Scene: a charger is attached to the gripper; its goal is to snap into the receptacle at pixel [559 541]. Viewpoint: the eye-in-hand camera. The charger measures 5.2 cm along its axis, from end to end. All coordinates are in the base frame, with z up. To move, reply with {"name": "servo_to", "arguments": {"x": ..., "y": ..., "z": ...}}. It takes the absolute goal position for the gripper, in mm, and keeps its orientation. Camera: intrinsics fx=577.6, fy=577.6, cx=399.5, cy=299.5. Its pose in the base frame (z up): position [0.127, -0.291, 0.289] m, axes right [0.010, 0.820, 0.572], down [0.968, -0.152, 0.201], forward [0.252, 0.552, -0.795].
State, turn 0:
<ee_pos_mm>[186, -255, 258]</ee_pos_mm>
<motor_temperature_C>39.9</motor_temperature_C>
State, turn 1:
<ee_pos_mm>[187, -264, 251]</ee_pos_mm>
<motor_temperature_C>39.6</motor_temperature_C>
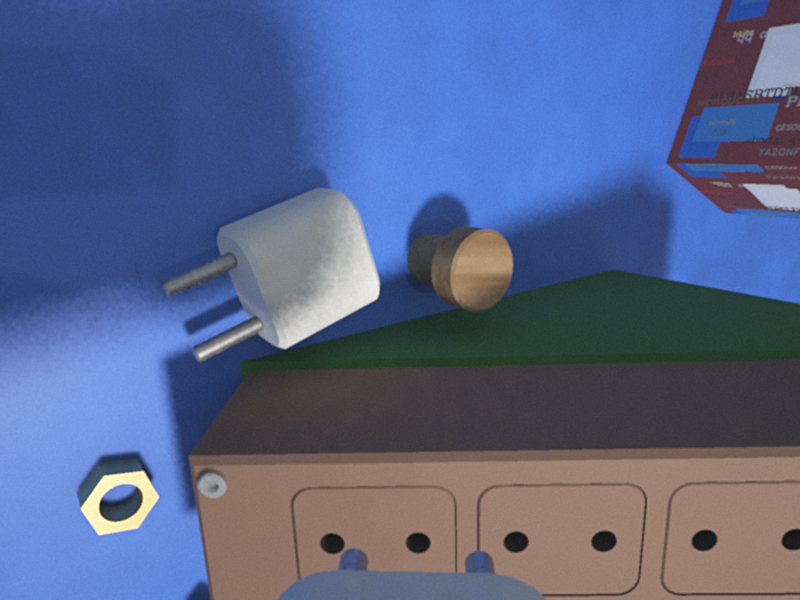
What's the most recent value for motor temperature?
39.6 C
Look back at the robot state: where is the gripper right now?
[187, -264, 251]
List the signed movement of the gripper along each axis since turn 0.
[1, -9, -7]
